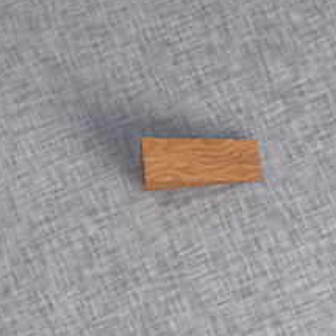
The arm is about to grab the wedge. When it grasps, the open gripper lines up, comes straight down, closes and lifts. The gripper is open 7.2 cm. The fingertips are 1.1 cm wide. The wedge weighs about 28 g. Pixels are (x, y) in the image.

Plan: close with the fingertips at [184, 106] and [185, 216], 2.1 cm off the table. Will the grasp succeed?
Yes.
